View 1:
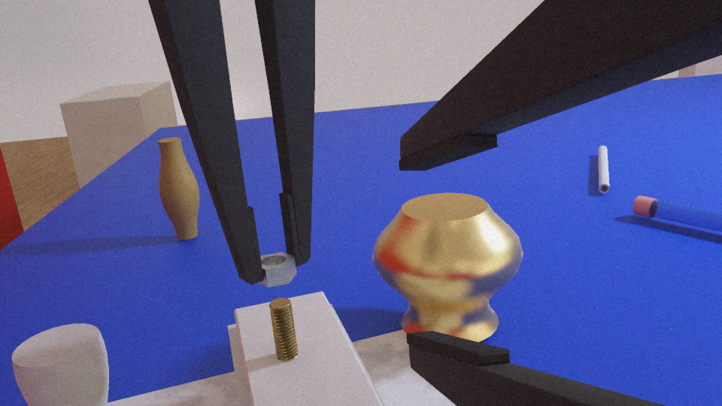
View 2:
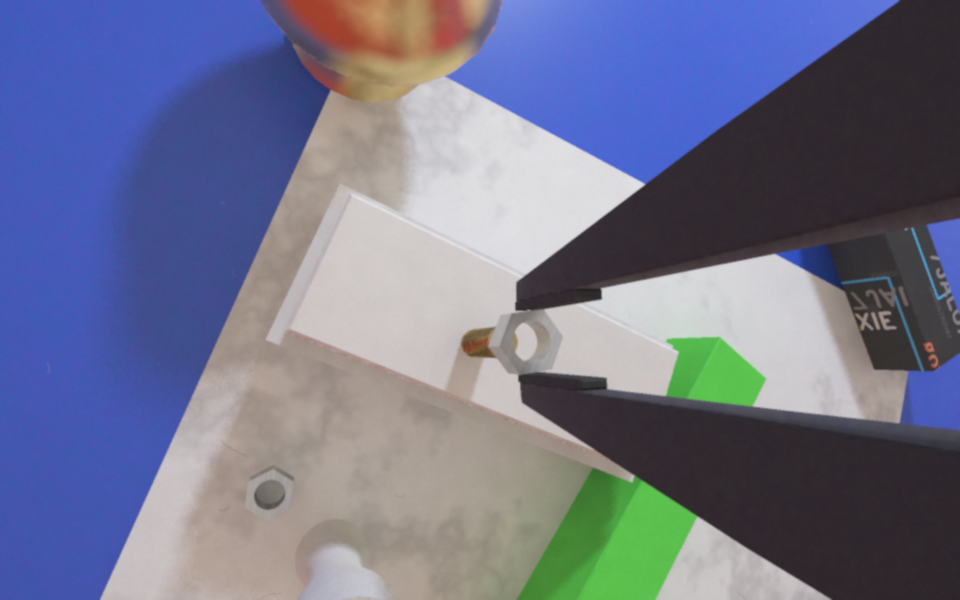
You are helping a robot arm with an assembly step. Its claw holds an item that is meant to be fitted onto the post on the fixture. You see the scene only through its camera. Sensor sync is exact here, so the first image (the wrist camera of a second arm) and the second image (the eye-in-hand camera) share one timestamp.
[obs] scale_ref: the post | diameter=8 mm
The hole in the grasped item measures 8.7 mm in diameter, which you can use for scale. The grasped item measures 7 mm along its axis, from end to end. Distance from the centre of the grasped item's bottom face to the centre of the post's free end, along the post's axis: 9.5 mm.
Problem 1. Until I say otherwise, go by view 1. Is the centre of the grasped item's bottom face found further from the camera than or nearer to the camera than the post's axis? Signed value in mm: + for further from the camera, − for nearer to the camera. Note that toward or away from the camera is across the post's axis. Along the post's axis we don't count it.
0.0
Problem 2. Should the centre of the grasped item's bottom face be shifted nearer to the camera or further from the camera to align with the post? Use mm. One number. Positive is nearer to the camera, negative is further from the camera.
0.0
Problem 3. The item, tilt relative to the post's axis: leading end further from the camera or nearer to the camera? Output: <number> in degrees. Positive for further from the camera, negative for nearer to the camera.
0
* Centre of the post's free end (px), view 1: (280, 302)
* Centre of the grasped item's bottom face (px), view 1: (276, 278)
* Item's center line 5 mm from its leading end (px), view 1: (274, 265)
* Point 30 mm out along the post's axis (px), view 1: (268, 223)
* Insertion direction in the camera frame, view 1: [0.09, 0.95, 0.31]
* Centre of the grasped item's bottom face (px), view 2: (519, 341)
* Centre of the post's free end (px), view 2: (503, 342)
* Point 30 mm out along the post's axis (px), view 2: (563, 339)
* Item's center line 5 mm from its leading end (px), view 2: (528, 341)
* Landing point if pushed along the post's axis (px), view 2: (503, 342)
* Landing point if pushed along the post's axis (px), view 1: (279, 302)
